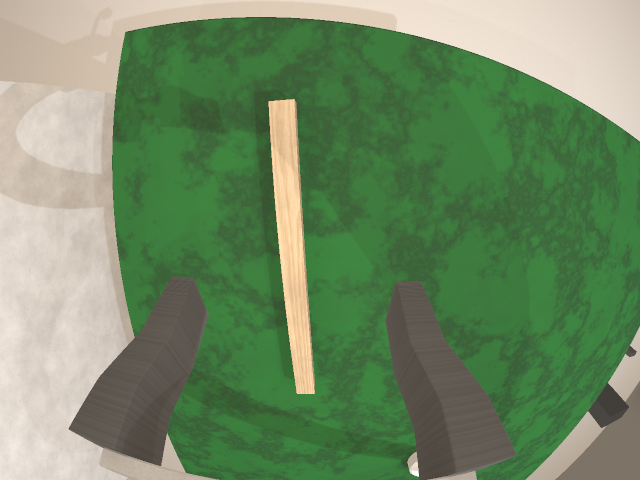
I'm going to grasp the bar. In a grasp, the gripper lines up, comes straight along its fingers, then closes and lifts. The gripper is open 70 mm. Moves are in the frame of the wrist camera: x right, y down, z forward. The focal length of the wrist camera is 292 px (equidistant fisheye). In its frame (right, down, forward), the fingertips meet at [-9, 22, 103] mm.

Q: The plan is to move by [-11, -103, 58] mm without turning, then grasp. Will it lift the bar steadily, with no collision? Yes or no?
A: No

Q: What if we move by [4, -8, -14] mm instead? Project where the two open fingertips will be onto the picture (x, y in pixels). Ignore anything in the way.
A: [194, 283] and [411, 287]

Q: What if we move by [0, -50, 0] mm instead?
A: [202, 165] and [389, 165]
